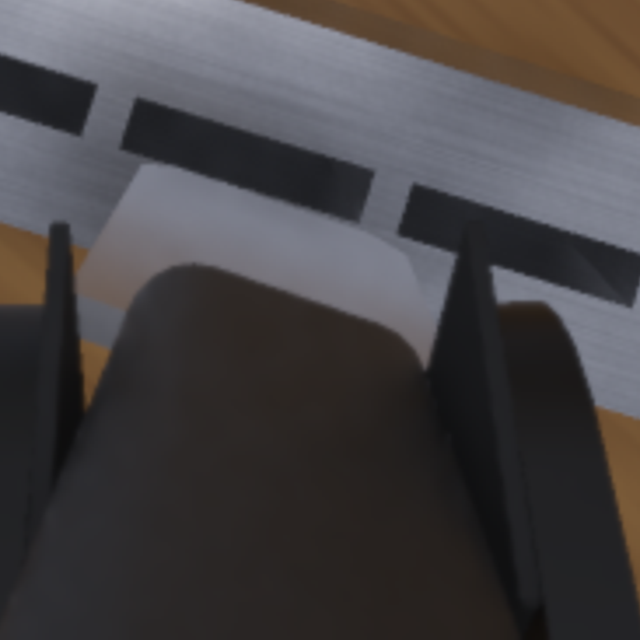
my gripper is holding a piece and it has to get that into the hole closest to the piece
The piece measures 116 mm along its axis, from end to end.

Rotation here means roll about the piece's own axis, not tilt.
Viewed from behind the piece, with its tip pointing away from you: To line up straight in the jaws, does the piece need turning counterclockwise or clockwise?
counterclockwise
